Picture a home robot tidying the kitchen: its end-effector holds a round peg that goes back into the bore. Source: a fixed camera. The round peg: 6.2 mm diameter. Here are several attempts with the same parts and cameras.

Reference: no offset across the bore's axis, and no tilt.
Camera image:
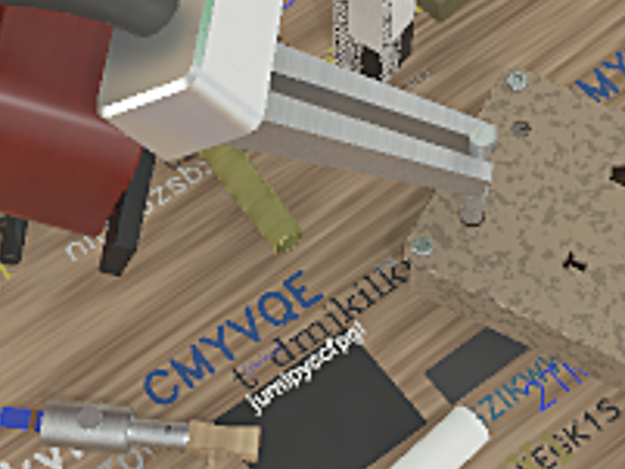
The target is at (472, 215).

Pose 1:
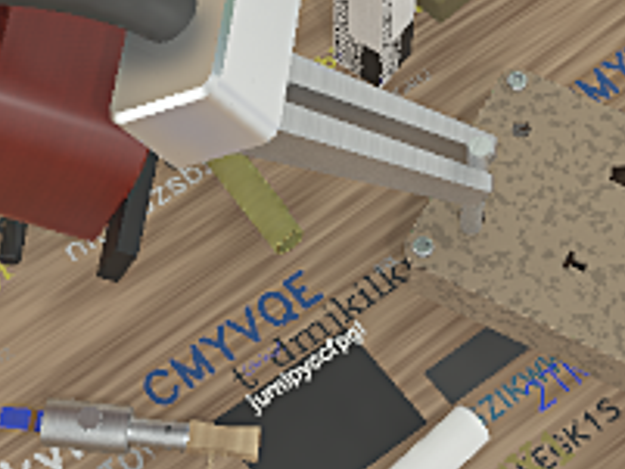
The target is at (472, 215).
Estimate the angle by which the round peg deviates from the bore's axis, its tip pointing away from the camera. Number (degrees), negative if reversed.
0
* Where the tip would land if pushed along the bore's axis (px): (470, 228)
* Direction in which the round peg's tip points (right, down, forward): [-0.01, 0.52, 0.86]

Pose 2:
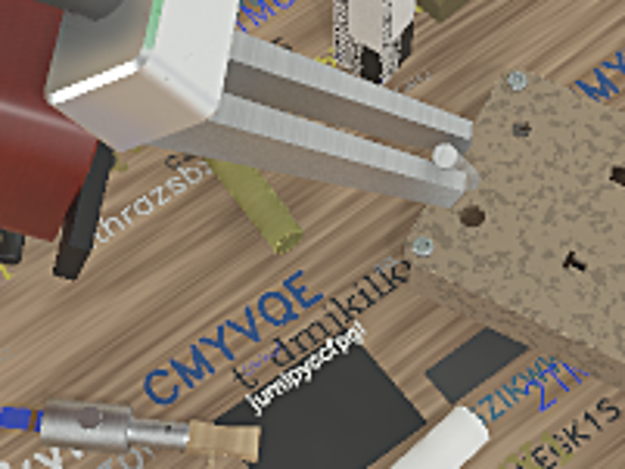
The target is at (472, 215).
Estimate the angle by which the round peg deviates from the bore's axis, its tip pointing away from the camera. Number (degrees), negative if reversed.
+23
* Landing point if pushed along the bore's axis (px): (465, 215)
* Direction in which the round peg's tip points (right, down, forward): [0.19, 0.17, 0.97]

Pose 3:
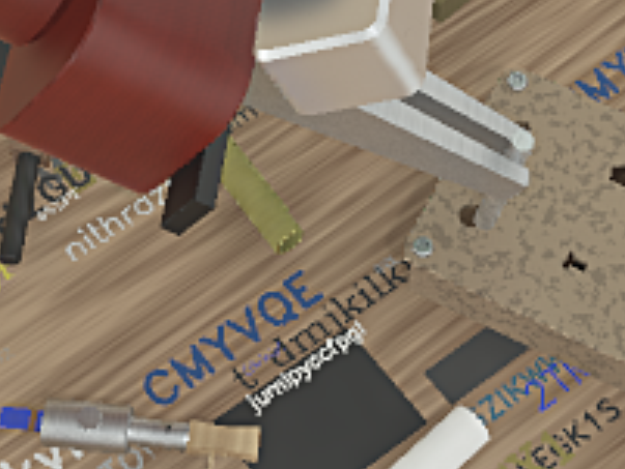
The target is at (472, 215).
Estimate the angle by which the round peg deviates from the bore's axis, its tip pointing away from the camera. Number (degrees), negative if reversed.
-3
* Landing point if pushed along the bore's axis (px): (484, 222)
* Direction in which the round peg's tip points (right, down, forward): [-0.18, 0.53, 0.83]

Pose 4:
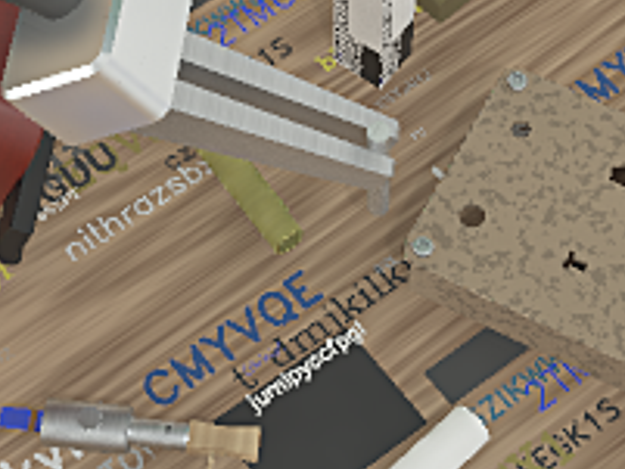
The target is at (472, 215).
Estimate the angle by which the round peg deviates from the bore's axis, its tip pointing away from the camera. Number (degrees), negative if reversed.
+2
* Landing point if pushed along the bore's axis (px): (378, 209)
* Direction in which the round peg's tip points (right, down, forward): [0.00, 0.49, 0.87]

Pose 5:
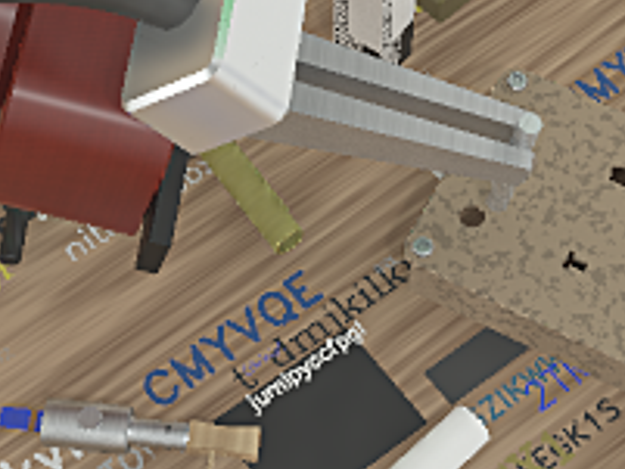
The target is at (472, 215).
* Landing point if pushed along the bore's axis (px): (495, 217)
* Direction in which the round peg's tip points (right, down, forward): [-0.14, 0.51, 0.85]

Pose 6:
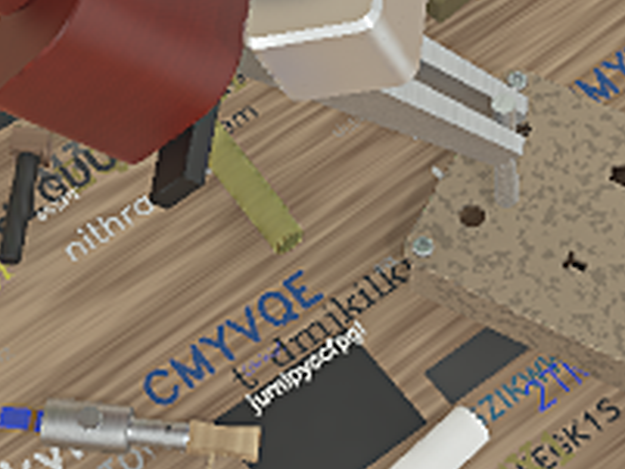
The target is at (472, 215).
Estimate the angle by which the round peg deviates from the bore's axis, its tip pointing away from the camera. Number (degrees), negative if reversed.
-5
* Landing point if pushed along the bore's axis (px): (503, 218)
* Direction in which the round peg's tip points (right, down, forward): [0.07, 0.60, 0.80]

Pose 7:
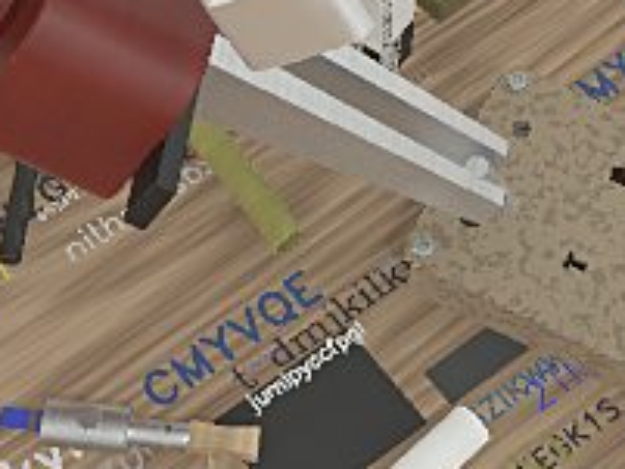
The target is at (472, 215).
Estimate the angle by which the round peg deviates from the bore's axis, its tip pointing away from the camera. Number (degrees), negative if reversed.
+17
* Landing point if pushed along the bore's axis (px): (507, 217)
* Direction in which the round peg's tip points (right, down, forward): [0.26, 0.28, 0.92]
